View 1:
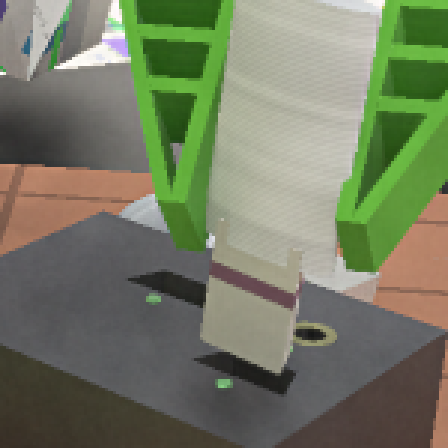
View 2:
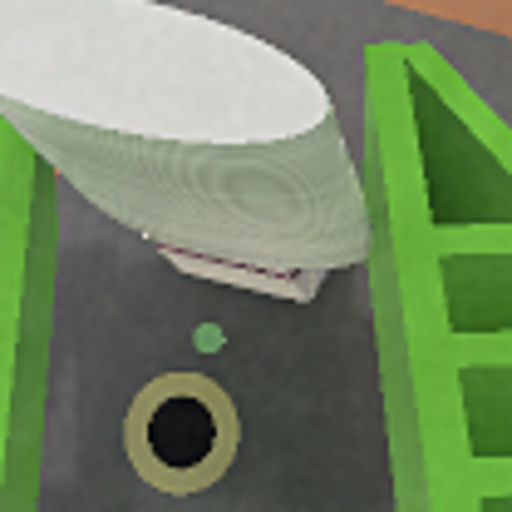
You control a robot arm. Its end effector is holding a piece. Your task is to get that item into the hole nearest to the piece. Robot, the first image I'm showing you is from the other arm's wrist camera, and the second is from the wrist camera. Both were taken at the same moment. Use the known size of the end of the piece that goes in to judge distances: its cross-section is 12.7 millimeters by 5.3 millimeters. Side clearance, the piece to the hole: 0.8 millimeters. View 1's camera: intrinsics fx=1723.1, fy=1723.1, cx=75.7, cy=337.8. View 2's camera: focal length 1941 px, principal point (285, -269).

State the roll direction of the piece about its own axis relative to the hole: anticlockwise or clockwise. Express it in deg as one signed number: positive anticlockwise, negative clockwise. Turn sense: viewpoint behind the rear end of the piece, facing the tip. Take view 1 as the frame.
2
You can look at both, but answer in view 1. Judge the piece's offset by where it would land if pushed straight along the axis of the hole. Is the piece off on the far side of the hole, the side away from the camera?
Yes
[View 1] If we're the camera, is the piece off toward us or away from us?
away from us
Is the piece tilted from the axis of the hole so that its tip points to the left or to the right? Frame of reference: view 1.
Left
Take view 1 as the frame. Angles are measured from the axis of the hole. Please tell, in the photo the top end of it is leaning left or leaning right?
right
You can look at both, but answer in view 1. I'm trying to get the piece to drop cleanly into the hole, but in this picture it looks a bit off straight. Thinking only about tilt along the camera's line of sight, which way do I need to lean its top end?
Away from the camera
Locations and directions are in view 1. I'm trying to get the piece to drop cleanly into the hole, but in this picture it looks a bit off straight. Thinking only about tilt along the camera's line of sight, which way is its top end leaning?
Toward the camera
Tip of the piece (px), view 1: (250, 351)
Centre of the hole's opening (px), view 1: (251, 369)
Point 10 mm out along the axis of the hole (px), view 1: (257, 301)
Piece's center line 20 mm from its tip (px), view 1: (272, 216)
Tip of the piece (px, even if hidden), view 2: (255, 249)
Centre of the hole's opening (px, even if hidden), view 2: (243, 221)
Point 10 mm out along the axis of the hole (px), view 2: (234, 199)
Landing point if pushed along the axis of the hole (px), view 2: (256, 252)
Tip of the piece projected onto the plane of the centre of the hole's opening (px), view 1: (249, 361)
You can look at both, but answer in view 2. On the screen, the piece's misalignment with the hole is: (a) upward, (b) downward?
(b) downward
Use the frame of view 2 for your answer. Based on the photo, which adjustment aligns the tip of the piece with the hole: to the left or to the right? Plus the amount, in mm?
Left, 1 mm
